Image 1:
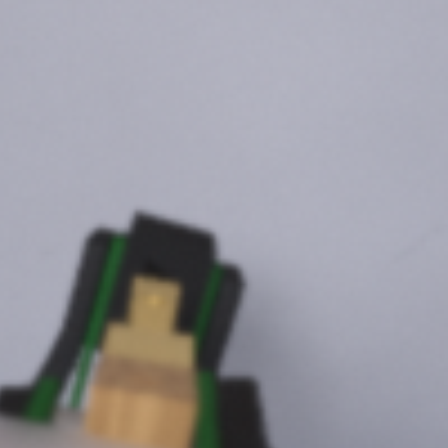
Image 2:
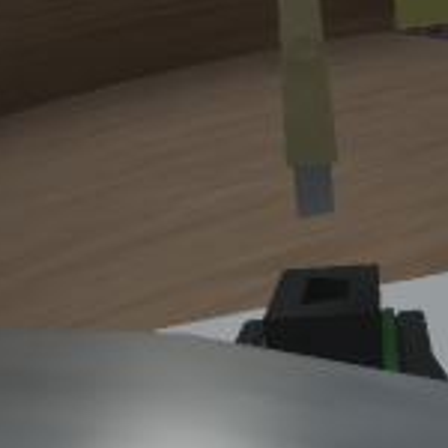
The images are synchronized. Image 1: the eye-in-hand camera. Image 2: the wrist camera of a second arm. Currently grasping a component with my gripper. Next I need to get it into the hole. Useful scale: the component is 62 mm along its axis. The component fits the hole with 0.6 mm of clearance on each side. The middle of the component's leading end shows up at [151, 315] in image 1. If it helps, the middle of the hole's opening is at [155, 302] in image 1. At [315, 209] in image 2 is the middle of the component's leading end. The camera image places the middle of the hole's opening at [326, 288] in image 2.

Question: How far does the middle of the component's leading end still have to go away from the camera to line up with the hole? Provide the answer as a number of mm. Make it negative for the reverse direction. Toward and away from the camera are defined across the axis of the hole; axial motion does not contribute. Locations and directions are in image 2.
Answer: 0
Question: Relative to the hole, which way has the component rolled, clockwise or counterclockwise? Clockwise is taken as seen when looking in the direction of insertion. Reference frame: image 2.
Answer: counterclockwise
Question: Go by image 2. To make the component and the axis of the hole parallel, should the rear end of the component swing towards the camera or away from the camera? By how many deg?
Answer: 0°
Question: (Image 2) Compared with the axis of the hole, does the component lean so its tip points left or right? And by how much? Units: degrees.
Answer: 0°
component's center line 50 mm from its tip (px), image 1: [137, 419]
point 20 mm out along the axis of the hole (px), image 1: [151, 330]
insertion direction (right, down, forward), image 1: [0.00, -0.30, 0.95]
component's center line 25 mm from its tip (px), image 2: [300, 32]
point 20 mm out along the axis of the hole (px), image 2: [313, 151]
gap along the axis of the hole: 12 mm
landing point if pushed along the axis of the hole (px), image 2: [323, 287]
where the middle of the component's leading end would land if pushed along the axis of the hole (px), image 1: [153, 299]
